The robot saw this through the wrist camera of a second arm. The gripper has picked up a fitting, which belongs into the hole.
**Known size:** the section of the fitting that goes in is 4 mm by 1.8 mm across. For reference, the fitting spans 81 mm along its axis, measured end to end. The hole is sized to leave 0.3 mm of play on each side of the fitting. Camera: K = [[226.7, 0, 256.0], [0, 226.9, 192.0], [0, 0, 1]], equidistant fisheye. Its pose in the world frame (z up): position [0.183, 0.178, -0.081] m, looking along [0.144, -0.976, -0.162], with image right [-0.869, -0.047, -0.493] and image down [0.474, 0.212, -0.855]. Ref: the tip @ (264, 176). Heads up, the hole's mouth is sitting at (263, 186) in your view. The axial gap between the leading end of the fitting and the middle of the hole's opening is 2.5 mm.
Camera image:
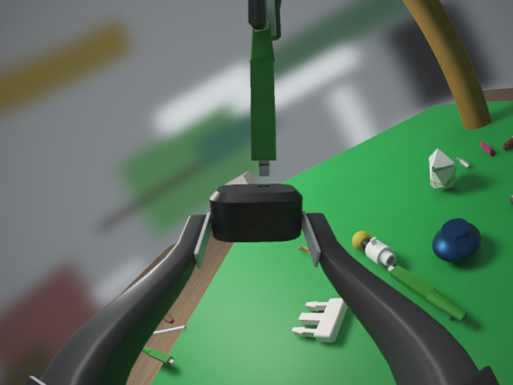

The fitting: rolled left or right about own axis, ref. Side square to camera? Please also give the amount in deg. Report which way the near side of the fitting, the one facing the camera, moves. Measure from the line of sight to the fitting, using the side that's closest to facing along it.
Unclear from this view: probably between 23.0° left and 24.0° right. I'd look again from closer, or from another side.
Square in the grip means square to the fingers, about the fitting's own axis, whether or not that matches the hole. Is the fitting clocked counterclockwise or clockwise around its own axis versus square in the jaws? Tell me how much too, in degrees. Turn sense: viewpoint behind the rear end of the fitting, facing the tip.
Hard to tell from this view: somewhere between 12.0° clockwise and 35.0° counterclockwise. I'd look again from closer, or from another side.
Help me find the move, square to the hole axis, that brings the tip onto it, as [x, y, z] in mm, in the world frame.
[0.2, 8.2, 0.1]
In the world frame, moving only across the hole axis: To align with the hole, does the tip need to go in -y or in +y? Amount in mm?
+y, 8.2 mm
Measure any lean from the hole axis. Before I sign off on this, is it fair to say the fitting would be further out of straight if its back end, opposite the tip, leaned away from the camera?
Yes
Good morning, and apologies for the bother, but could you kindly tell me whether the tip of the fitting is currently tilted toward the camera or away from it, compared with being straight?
Toward
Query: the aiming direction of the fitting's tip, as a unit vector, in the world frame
[0.47, 0.11, -0.87]
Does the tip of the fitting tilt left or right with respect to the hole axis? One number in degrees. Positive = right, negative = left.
+0.3
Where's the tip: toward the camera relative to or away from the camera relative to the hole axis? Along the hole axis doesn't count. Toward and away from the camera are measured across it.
away
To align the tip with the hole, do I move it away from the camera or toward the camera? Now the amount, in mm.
toward, 8.2 mm
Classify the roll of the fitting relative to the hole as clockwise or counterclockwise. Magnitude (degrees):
Can't tell exactly from this view: somewhere between 24.0° clockwise and 23.0° counterclockwise. I'd look again from closer, or from another side.
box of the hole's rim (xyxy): [257, 185, 269, 186]
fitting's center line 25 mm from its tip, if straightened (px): (263, 113)
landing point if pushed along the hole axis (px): (264, 182)
